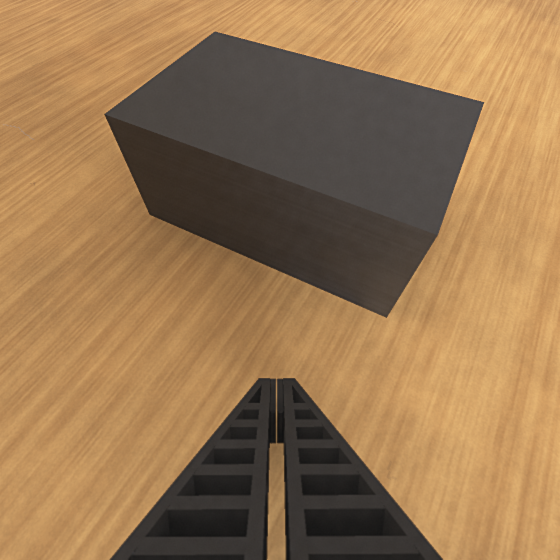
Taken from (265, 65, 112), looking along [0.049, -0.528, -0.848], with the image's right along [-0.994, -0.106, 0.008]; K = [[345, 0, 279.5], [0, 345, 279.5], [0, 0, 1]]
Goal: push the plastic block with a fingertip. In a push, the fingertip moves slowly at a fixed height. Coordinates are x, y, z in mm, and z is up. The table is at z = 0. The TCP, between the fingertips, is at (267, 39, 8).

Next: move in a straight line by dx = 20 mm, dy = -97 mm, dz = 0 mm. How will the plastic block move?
It slides, and turns clockwise by about 30° (seen from above).

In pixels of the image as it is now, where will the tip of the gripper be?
(256, 168)

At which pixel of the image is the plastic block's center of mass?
(295, 165)

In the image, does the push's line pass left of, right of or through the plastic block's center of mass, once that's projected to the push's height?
Left of it
